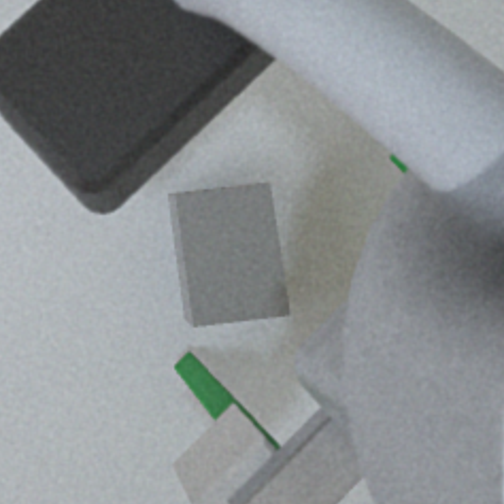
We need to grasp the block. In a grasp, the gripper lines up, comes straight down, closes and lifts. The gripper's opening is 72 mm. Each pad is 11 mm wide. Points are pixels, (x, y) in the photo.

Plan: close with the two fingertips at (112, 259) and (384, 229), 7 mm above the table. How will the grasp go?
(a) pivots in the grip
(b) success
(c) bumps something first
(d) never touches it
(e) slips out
b
